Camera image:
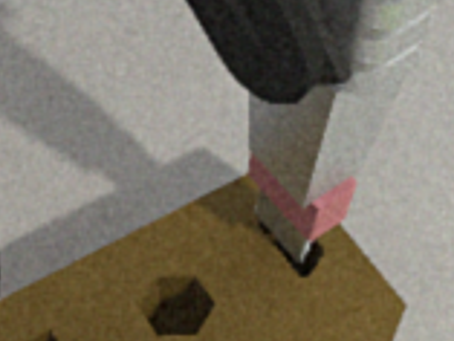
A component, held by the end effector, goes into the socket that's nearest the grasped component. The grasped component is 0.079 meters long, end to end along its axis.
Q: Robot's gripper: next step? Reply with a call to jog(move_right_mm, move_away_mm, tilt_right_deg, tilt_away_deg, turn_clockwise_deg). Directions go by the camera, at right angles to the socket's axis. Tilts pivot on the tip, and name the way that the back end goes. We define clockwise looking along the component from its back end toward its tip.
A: jog(1.5, -1.5, -3, 3, 6)
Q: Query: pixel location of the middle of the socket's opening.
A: [294, 241]
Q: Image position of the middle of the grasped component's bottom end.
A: [287, 231]
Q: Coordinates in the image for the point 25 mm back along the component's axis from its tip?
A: [306, 151]
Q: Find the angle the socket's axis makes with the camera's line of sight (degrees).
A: 32
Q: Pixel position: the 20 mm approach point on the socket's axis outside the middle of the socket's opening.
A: [304, 173]
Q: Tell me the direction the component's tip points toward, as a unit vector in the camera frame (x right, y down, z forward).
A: [-0.05, 0.43, 0.90]
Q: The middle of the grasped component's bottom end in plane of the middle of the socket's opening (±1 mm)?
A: yes
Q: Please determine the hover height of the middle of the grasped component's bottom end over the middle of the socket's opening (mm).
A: 1
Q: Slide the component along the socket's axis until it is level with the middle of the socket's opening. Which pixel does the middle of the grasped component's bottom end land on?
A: [287, 232]
